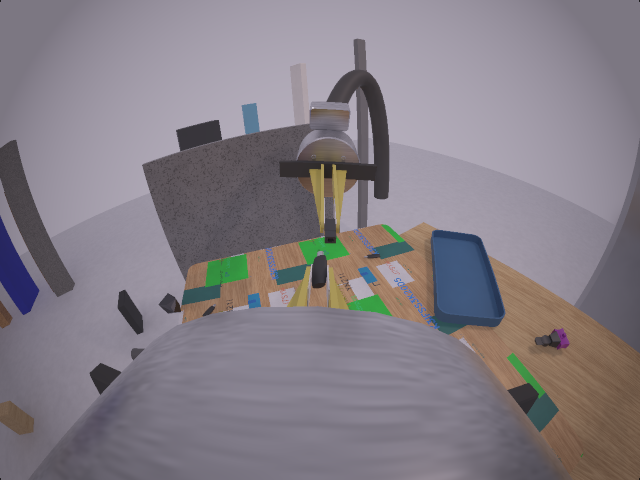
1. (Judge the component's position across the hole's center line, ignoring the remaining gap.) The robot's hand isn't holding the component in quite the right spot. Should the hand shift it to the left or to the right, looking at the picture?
It should shift it to the right.
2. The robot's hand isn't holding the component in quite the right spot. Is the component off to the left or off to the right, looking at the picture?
It's off to the left.
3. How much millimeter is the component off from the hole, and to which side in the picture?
7 mm to the left
